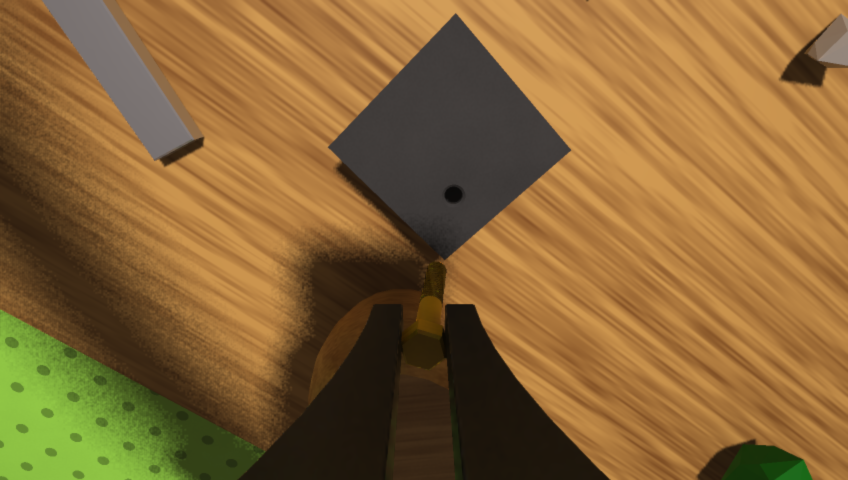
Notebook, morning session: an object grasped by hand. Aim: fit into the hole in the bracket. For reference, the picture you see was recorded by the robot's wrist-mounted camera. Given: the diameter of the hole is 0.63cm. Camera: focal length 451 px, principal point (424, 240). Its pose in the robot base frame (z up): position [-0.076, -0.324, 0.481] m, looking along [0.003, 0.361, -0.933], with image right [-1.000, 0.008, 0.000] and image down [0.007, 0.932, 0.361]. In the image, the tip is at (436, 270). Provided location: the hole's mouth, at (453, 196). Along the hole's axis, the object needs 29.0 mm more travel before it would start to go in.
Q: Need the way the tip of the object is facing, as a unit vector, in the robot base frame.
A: [-0.09, 0.00, -1.00]
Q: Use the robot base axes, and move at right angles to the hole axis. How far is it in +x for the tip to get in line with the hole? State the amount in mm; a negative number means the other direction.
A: -6.6
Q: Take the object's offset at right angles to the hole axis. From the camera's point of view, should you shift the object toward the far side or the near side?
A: The near side
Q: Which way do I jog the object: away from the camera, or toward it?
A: toward
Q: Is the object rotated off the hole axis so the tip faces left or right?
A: right
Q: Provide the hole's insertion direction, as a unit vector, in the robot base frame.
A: [0.00, 0.00, -1.00]
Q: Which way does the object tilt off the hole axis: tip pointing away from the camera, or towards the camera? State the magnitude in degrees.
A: away, 0.9°
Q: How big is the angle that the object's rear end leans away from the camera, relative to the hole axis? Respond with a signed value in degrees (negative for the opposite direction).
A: -0.9
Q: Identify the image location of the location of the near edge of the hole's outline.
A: (452, 187)
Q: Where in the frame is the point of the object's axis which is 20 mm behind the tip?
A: (431, 302)
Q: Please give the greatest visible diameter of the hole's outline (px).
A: 18 px
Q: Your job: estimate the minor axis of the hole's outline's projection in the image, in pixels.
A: 17 px
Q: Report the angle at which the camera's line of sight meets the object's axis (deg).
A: 25.1°
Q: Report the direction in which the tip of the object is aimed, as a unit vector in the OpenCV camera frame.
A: [0.09, -0.36, 0.93]
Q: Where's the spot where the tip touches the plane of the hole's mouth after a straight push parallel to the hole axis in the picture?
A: (434, 235)
